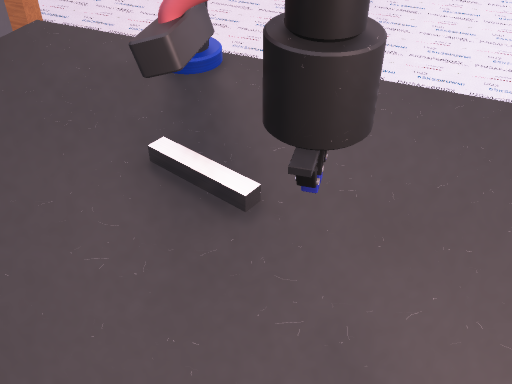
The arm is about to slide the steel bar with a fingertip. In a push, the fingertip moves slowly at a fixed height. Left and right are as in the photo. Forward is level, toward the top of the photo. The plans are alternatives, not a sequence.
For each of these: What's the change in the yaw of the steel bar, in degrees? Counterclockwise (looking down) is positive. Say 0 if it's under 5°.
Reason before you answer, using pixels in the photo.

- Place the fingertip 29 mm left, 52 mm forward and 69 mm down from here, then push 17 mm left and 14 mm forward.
Center of mass: [202, 172]
Path: [269, 209] to [249, 199]
The line of the push goes through the center of mass.
That leaves almost no lever to turn it.
Answer: 0

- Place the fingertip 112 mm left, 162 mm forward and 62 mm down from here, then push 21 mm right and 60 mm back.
Center of mass: [202, 172]
Path: [186, 135] to [202, 169]
The line of the push goes through the center of mass.
The fingertip meets that side 58° from head-on, so it slides along it, and the force ends up right of the center of mass.
That turns it counterclockwise.
Answer: 23

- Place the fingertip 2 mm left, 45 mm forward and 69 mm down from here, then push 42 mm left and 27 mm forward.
Center of mass: [202, 172]
Path: [299, 214] to [251, 195]
The line of the push goes through the center of mass.
That leaves almost no lever to turn it.
Answer: 0
